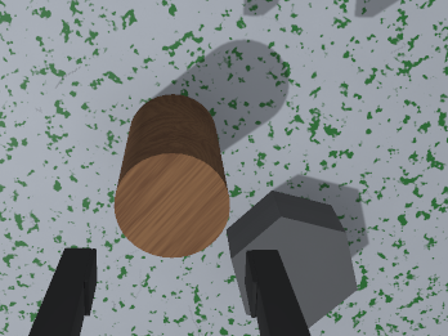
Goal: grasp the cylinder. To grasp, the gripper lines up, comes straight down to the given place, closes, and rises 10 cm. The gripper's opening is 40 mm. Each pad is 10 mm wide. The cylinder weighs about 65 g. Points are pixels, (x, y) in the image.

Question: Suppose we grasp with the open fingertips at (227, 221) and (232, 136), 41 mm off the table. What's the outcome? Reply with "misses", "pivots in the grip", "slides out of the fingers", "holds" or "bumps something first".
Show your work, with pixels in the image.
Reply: Way in: clear.
The fingers overlap it by 31 mm from their tips.
They meet a corner or a slope.
That's too steep for friction to hold.
Answer: slides out of the fingers
